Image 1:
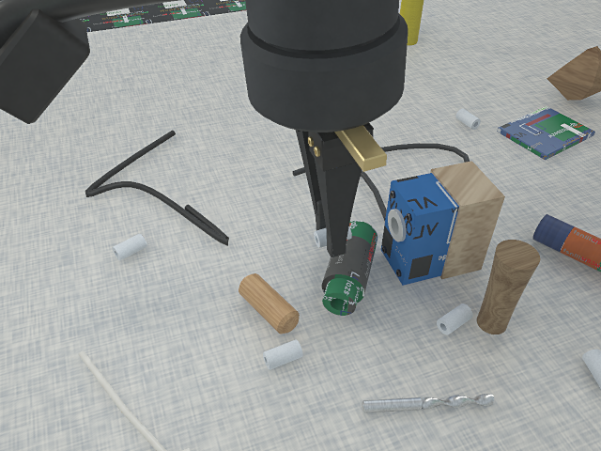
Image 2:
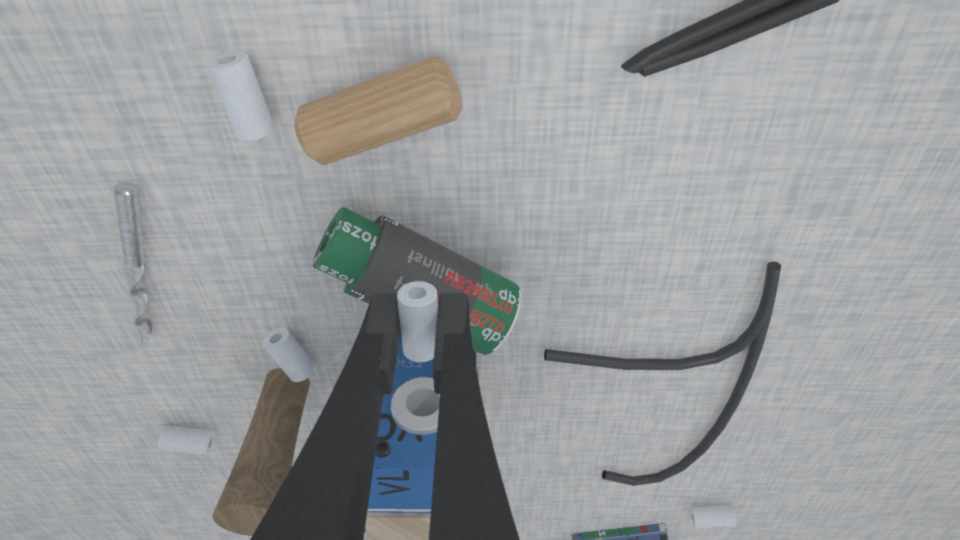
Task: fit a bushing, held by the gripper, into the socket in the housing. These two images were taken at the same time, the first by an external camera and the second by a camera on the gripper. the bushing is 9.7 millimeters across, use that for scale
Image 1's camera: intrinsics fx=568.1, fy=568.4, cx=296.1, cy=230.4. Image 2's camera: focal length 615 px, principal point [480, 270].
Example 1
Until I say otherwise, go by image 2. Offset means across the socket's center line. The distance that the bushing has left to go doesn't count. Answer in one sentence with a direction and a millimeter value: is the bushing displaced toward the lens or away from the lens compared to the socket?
It is displaced 3.6 mm toward the lens.

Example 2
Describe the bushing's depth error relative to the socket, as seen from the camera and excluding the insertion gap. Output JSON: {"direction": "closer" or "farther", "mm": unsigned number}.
{"direction": "closer", "mm": 3.6}

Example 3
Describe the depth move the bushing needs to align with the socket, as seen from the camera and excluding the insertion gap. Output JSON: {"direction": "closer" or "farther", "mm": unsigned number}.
{"direction": "farther", "mm": 3.6}

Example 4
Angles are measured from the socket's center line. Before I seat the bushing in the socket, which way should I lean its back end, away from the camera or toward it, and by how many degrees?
Toward the camera, by 5 degrees.
